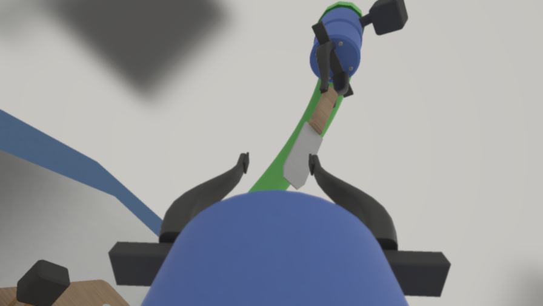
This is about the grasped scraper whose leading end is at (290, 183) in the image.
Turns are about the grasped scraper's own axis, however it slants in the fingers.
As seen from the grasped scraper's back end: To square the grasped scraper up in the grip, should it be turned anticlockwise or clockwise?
anticlockwise

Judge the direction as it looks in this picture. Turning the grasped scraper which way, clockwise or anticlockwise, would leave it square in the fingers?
clockwise

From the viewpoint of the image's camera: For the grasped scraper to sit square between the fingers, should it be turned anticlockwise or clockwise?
clockwise

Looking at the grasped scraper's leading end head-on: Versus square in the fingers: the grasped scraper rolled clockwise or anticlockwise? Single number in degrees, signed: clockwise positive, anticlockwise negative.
-15
